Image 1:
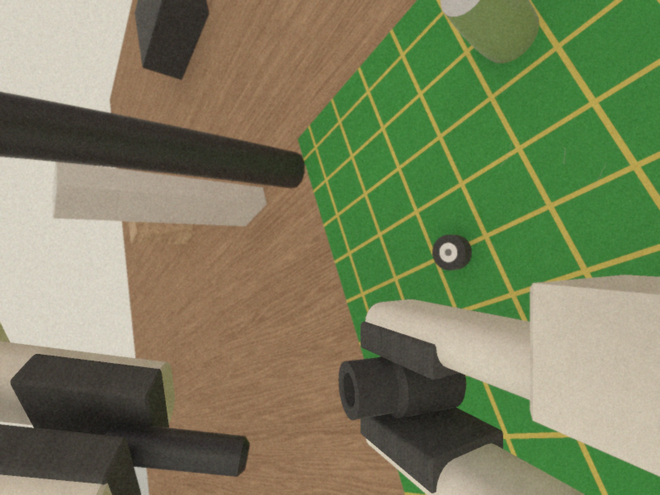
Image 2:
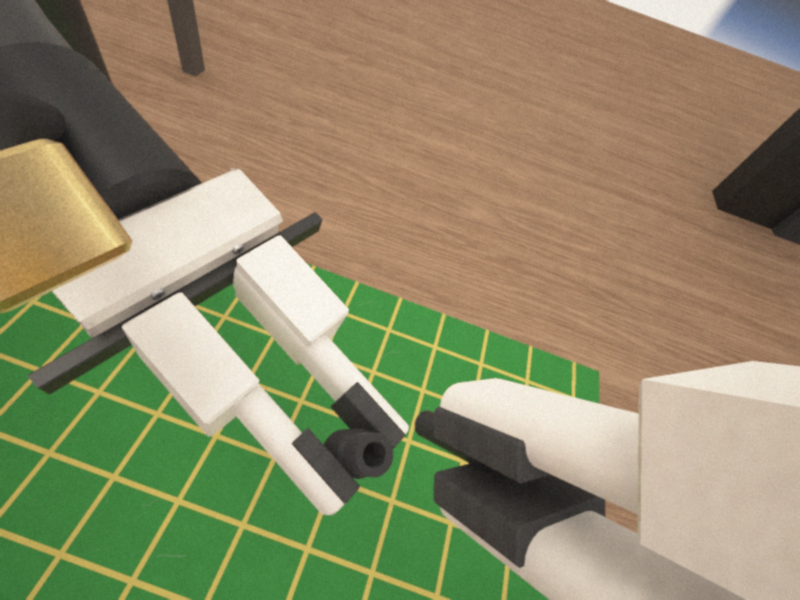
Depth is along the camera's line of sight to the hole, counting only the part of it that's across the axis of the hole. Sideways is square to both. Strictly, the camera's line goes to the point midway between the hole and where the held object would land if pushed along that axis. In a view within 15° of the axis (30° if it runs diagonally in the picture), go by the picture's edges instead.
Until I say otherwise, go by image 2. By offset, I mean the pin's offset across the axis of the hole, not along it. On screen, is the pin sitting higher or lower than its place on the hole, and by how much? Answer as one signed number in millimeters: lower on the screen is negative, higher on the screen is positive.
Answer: +10.3 mm
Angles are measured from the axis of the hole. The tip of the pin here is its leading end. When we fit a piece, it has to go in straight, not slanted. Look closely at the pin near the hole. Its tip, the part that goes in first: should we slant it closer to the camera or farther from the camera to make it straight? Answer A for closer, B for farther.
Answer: B
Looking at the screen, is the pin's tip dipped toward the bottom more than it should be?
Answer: No
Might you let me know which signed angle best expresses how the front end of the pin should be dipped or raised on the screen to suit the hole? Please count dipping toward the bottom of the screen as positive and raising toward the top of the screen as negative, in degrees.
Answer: +16.3°
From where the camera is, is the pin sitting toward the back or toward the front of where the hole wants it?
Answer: back
